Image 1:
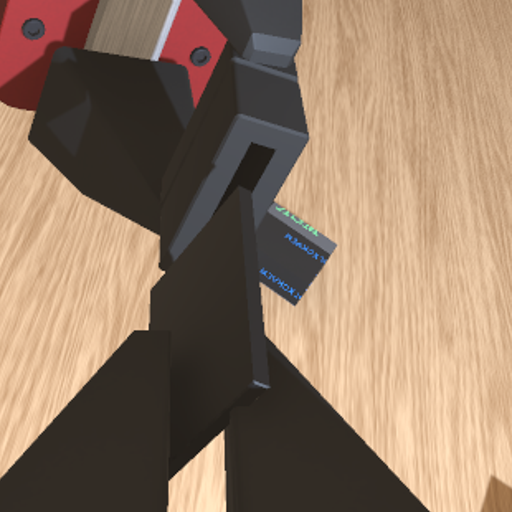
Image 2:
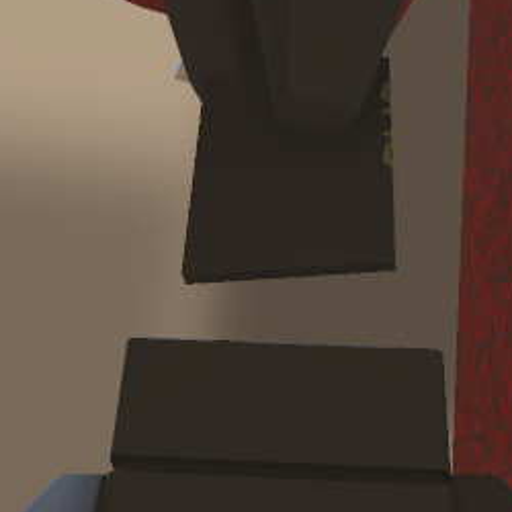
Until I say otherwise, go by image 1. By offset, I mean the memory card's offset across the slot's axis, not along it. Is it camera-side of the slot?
Yes.

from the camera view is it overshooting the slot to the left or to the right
to the left

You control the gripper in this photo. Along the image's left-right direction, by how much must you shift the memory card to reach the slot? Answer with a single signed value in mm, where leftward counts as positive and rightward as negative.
-5 mm

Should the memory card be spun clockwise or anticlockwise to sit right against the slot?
anticlockwise

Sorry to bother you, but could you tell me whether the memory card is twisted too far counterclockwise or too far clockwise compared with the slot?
Clockwise

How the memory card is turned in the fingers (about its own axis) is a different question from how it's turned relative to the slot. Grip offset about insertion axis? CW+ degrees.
+30°

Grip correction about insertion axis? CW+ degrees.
-30°
